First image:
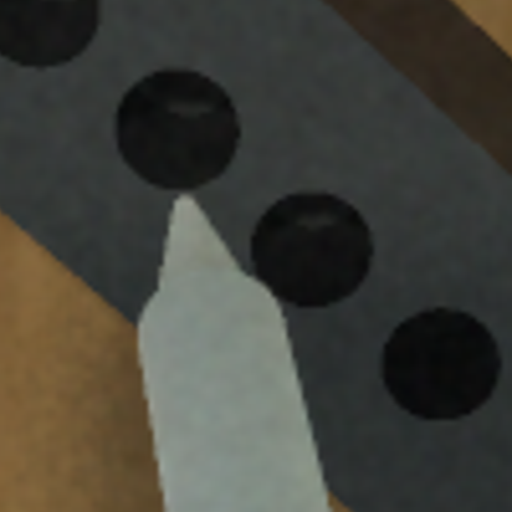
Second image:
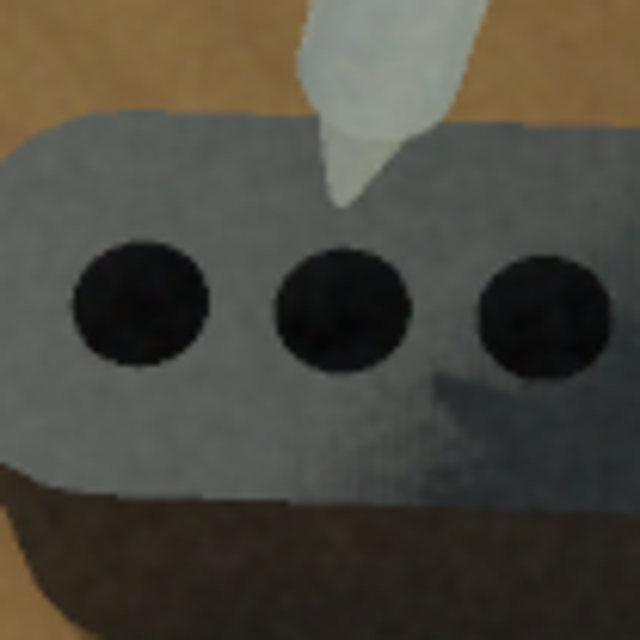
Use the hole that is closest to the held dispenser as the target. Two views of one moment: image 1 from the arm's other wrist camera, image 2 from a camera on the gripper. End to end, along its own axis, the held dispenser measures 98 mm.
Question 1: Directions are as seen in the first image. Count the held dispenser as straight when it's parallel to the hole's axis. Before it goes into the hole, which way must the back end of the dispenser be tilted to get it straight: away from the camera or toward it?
The back end must be tilted 5° toward the camera.
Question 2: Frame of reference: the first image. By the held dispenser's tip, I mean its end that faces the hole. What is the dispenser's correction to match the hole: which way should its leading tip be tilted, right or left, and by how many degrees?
Right, 8 degrees
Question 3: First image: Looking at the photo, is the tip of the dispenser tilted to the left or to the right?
To the left.
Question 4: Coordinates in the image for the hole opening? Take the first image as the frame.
[177, 130]
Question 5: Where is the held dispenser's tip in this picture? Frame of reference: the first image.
[184, 206]
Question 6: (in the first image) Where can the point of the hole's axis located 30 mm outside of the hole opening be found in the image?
[157, 272]
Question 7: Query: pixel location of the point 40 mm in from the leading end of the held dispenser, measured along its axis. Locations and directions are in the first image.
[245, 497]
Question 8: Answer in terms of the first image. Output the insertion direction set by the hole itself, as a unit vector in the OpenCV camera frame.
[0.00, -0.52, 0.86]
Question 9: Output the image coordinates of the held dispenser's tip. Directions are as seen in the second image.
[341, 195]
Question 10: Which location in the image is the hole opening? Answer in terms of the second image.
[342, 310]
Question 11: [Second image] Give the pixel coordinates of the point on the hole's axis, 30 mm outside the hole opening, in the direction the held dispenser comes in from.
[315, 128]
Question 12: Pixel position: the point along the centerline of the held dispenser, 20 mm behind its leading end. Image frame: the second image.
[381, 62]
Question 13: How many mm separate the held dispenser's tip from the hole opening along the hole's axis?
17.5 mm
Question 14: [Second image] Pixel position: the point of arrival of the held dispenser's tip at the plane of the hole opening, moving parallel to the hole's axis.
[355, 297]
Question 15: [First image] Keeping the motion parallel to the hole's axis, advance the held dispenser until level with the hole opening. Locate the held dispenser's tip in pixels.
[194, 127]
